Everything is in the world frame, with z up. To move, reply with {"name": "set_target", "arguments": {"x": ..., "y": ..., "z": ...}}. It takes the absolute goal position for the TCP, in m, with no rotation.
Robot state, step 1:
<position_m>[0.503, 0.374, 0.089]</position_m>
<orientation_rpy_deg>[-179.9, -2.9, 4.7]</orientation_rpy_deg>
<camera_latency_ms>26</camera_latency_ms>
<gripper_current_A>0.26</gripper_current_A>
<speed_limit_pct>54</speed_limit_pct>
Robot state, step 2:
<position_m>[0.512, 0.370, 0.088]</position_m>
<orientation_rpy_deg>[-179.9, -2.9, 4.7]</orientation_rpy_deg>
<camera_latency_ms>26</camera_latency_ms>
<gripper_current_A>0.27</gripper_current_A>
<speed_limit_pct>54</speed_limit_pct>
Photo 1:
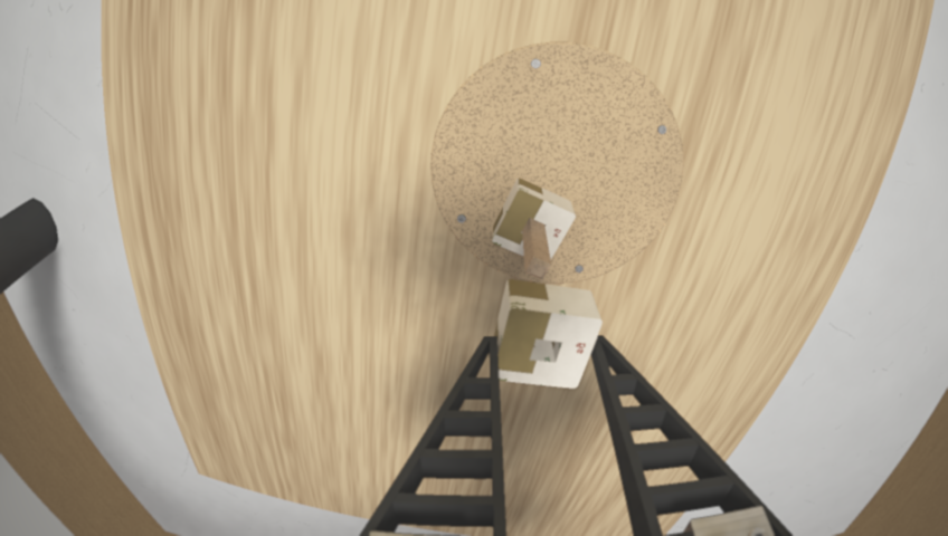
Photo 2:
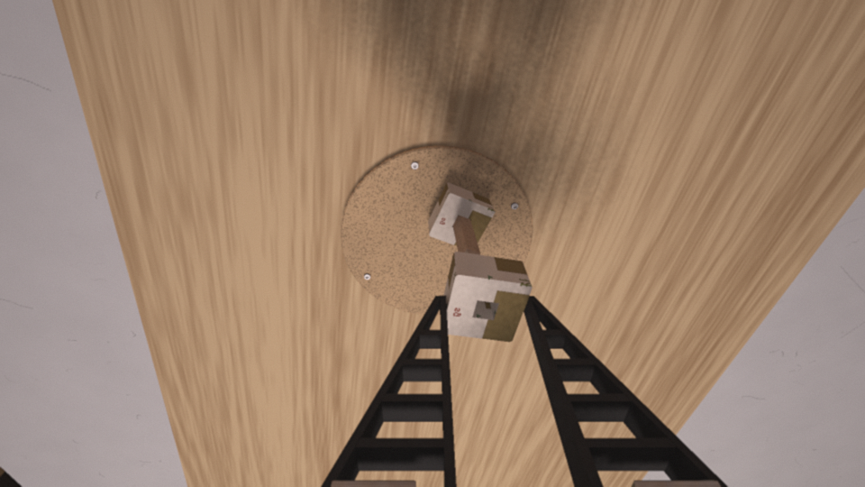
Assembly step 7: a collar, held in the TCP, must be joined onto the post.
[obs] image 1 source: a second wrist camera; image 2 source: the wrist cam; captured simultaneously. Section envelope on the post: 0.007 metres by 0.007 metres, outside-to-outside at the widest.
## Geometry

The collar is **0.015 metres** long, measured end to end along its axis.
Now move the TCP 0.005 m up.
{"name": "set_target", "arguments": {"x": 0.512, "y": 0.370, "z": 0.093}}
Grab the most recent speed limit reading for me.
54%
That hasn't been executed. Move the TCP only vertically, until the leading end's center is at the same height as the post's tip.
{"name": "set_target", "arguments": {"x": 0.512, "y": 0.370, "z": 0.063}}
